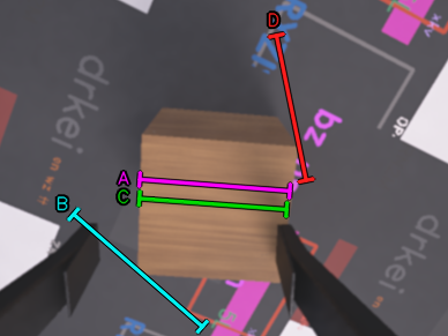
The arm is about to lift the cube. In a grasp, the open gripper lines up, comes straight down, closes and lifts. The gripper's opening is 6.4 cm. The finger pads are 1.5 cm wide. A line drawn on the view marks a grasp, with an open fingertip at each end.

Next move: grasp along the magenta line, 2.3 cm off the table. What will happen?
It's held firmly, and lifts cleanly.
